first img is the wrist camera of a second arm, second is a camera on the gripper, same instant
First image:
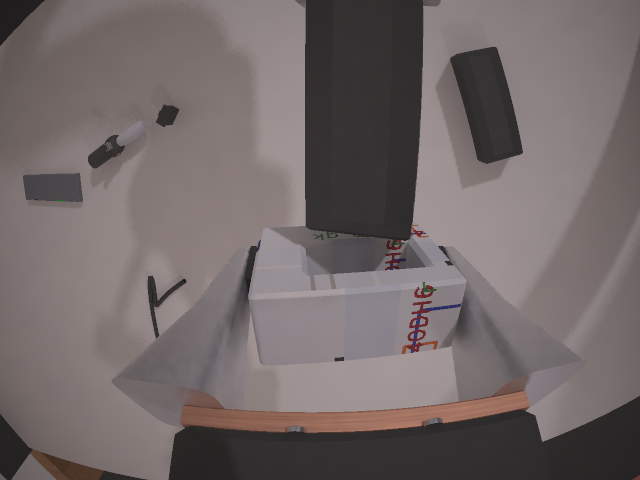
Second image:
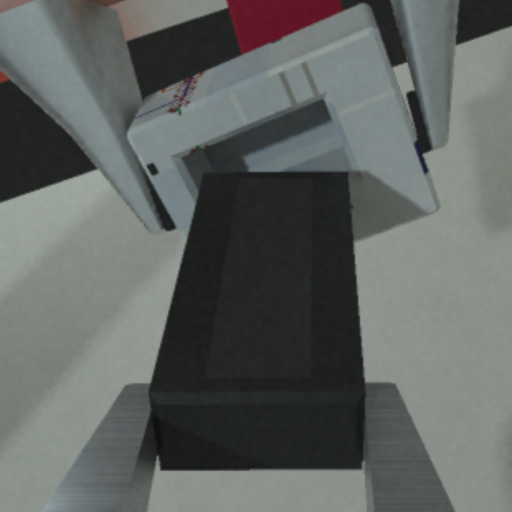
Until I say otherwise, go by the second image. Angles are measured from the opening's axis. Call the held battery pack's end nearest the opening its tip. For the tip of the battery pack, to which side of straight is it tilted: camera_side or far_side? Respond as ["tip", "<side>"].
["tip", "camera_side"]
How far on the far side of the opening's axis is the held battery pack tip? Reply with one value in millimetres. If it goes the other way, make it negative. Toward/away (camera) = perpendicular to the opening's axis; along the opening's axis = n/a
5.8
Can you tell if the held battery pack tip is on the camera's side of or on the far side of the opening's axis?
Far side
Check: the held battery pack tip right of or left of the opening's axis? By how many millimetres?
Right, 2.8 mm
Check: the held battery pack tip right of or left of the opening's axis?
Right
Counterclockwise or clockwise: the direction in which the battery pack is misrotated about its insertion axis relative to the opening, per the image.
clockwise
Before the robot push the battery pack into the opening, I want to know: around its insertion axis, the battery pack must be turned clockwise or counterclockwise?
Counterclockwise
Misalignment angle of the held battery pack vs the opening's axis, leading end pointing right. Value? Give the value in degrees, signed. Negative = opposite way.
0
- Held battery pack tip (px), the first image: (361, 227)
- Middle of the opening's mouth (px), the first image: (363, 253)
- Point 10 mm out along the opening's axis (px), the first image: (364, 225)
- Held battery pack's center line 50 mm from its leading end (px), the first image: (366, 79)
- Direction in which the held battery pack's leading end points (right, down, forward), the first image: [-0.01, 0.92, 0.38]
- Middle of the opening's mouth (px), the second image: (268, 169)
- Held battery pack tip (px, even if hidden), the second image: (277, 202)
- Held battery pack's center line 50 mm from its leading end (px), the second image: (268, 314)
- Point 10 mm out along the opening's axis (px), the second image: (267, 184)
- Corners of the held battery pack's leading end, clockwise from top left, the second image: (210, 175), (341, 174), (341, 227), (214, 228)
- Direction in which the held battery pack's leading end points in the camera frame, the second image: [0.00, -0.58, 0.81]
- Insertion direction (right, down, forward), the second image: [-0.02, -0.55, 0.84]
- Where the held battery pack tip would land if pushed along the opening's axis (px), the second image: (277, 191)
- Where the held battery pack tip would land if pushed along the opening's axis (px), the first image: (360, 245)
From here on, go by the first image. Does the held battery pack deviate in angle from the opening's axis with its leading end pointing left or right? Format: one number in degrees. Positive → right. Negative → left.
-1
